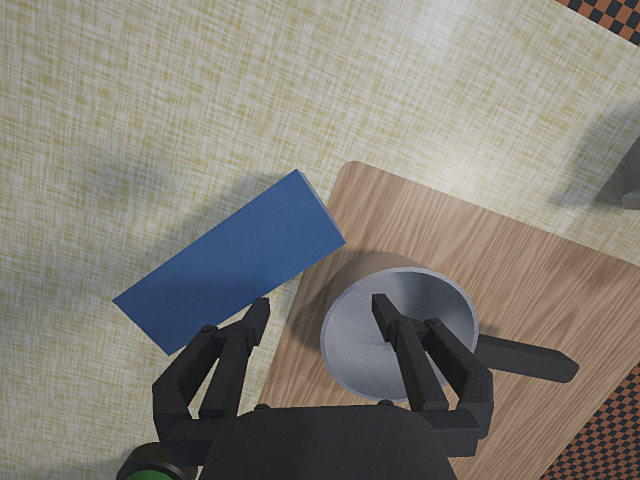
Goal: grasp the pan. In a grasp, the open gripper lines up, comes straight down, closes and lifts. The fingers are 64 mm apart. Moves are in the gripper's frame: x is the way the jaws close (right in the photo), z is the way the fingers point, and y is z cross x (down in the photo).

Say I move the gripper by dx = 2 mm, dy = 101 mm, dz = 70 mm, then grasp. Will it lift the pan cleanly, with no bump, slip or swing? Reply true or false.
false

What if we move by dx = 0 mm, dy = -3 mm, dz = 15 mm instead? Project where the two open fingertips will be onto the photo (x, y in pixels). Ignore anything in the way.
(274, 289) and (366, 286)

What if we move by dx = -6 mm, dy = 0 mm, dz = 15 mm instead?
(265, 293) and (357, 290)

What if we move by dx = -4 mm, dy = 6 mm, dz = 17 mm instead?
(269, 300) and (359, 297)

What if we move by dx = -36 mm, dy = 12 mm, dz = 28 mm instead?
(232, 300) and (315, 298)

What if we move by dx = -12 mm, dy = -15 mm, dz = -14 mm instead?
(239, 294) and (355, 291)

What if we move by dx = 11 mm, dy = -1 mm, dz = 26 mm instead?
(292, 284) and (377, 282)

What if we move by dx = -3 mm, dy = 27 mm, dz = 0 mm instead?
(268, 342) and (364, 339)

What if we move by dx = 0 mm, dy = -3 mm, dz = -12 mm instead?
(266, 311) and (376, 308)
